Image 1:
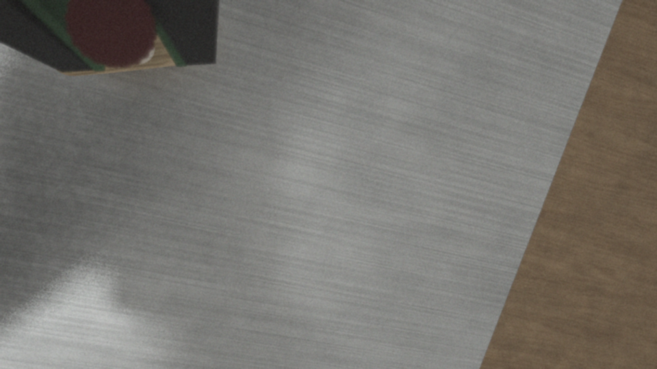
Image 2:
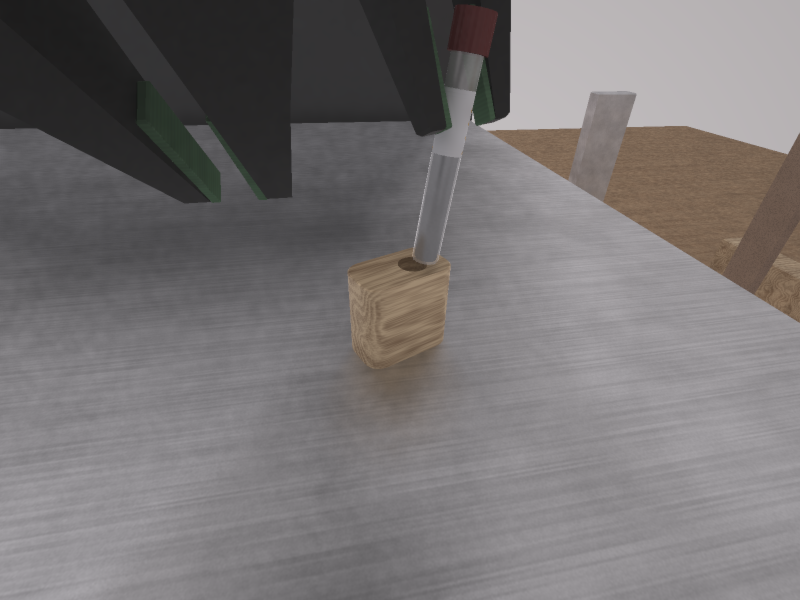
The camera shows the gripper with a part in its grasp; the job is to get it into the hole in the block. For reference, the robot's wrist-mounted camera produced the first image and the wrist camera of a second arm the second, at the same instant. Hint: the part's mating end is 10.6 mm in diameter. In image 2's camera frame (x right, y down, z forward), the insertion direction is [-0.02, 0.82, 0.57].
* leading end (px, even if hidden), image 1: (137,47)
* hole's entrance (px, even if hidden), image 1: (127,33)
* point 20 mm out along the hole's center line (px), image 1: (110,29)
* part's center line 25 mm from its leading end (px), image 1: (132,43)
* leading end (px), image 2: (424,259)
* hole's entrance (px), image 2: (412,264)
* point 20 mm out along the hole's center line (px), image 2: (414,218)
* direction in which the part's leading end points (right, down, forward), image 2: [-0.16, 0.86, 0.48]
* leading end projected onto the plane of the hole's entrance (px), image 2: (424,267)
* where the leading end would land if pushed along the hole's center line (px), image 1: (139,47)

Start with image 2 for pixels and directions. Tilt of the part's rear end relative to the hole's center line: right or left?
right

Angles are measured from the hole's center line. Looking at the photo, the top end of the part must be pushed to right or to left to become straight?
left

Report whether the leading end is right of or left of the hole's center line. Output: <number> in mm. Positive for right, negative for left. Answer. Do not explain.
5

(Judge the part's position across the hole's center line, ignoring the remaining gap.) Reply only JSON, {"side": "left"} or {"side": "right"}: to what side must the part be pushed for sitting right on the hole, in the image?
{"side": "left"}

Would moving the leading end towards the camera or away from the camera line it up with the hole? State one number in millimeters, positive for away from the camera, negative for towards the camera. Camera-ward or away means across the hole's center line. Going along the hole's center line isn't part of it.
2

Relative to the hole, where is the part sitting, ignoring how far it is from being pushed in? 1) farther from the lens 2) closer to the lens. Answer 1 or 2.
2

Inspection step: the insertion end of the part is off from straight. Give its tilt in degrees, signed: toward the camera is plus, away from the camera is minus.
5.5°

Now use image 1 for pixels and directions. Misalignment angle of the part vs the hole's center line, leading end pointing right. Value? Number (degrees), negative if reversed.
-9.5

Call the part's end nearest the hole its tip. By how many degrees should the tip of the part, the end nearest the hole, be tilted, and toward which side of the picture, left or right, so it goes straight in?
9.5° to the right
